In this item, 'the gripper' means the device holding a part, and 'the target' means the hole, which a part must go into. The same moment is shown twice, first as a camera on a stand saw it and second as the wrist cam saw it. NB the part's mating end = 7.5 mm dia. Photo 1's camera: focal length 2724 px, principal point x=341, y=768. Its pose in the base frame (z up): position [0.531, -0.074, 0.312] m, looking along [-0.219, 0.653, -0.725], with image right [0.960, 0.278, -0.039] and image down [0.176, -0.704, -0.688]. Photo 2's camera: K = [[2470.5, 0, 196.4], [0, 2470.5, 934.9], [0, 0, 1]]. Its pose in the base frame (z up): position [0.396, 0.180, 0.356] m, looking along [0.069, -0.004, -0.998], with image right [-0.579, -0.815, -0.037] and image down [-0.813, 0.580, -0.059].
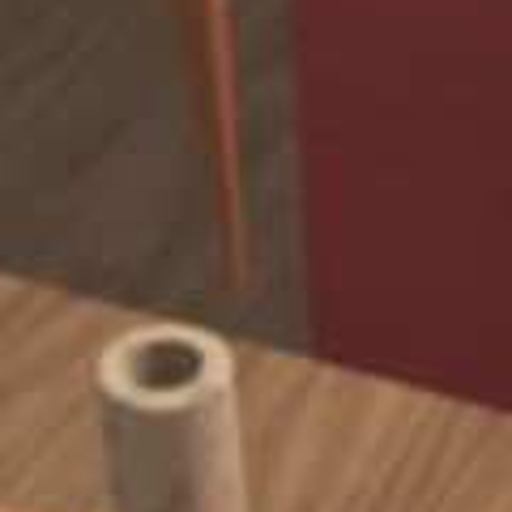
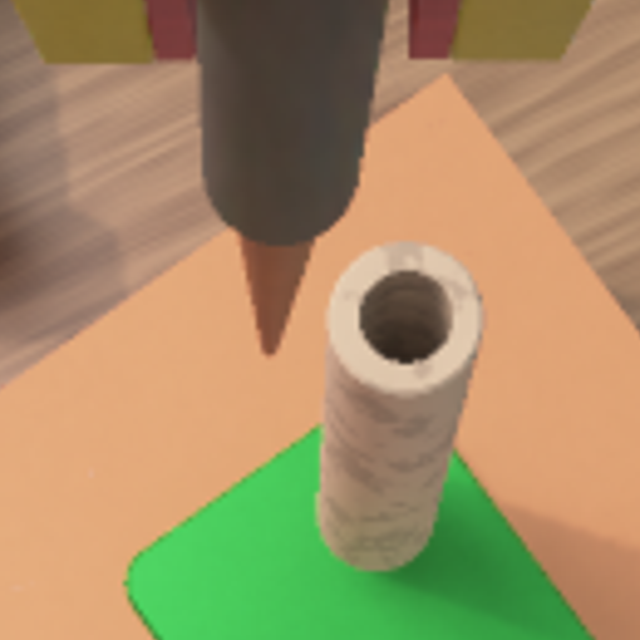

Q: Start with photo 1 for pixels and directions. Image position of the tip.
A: x=236, y=280
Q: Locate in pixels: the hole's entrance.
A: x=163, y=364
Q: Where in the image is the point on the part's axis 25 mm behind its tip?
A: x=205, y=67
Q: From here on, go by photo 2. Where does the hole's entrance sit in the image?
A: x=406, y=317
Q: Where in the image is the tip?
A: x=269, y=347
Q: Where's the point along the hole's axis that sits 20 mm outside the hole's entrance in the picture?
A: x=418, y=240
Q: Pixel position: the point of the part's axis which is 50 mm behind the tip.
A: x=280, y=173
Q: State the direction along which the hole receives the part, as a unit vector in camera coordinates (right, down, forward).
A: [0.04, 0.06, 1.00]
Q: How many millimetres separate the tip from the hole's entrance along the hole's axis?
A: 2.6 mm
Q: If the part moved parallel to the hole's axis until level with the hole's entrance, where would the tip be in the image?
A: x=269, y=356
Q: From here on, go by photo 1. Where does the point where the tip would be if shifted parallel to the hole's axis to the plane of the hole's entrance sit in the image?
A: x=238, y=301
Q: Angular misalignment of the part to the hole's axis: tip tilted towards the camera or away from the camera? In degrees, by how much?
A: towards, 2°
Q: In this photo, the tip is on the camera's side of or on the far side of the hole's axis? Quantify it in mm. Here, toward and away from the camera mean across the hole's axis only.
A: far side, 9.5 mm
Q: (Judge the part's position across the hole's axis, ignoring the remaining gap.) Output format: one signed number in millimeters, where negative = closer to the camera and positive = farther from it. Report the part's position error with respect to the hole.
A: 9.5
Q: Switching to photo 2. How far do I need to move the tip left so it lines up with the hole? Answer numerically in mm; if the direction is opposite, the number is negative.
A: -11.9
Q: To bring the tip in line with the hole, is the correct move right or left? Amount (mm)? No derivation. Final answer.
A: right, 11.9 mm
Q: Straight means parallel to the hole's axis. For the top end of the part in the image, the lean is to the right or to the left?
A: right
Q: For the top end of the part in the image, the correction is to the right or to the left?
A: left
